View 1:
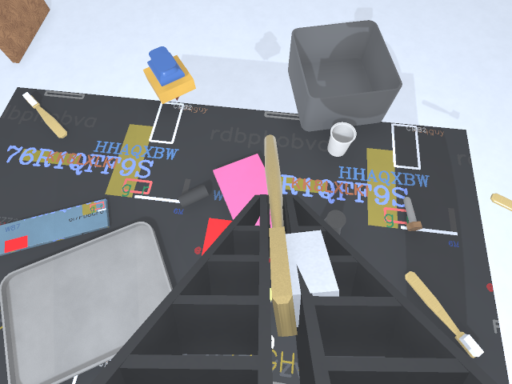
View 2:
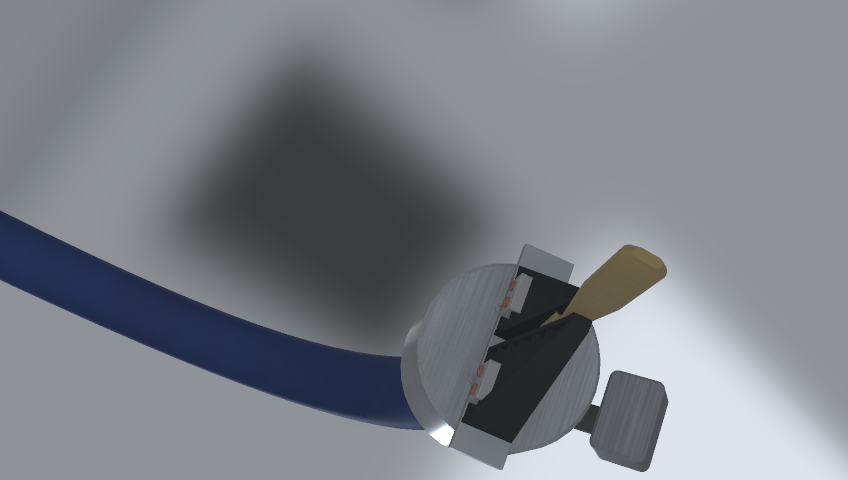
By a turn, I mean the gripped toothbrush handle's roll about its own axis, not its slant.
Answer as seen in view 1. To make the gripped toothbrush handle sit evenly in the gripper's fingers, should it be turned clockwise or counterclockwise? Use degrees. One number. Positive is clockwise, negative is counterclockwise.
+8
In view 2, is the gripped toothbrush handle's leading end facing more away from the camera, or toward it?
toward
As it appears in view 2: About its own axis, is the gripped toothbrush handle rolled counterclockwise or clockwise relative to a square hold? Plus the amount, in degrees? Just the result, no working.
8 degrees clockwise
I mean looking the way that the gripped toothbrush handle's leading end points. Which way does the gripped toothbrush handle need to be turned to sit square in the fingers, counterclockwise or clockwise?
clockwise
